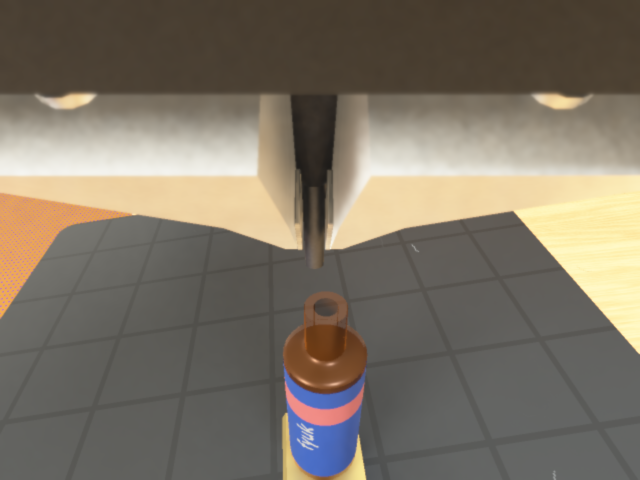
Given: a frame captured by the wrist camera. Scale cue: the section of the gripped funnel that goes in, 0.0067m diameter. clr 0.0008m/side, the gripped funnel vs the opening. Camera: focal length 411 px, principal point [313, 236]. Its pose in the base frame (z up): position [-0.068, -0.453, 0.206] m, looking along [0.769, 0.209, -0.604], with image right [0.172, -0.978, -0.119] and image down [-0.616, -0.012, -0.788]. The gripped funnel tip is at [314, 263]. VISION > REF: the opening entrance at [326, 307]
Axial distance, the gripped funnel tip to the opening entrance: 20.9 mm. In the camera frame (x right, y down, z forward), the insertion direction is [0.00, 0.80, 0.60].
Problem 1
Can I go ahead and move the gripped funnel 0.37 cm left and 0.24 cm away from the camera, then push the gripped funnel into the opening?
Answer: No. That move goes the wrong way. Tilt the gripped funnel's rear end 8° towards the camera, pivoting on its tip. Move the gripped funnel 0.37 cm right and 0.24 cm away from the camera. Then slide it straight in.
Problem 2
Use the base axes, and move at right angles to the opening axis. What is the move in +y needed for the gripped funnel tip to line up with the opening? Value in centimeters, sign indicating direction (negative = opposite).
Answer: -0.32
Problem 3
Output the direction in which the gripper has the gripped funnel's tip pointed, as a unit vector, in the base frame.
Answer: [-0.16, 0.08, -0.98]
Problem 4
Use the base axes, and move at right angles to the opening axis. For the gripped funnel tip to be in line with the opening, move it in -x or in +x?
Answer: +x
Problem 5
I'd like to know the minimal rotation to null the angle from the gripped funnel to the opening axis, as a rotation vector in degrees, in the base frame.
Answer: [2, -8, -1]
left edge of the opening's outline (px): [313, 307]
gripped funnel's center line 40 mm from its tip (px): [313, 128]
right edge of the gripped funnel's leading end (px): [323, 263]
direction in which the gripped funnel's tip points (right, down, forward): [0.01, 0.87, 0.49]
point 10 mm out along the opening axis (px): [326, 285]
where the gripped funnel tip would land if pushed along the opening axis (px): [314, 312]
